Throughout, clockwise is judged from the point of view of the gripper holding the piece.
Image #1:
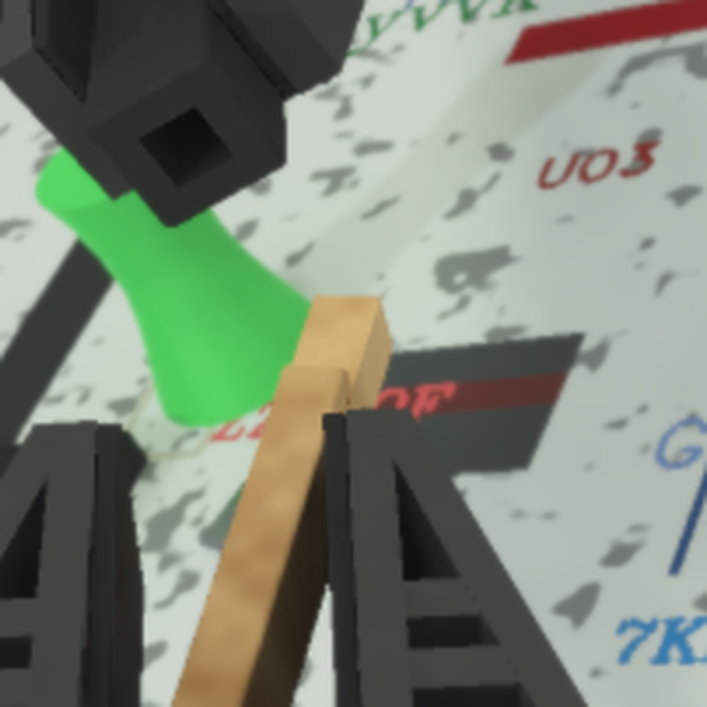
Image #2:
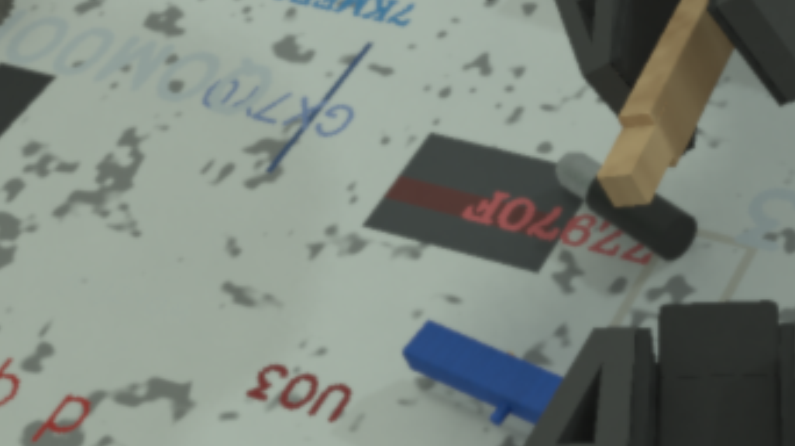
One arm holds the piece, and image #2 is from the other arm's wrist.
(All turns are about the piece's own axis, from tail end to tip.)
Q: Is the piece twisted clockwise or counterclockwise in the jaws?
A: counterclockwise

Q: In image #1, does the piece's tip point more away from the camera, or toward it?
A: away
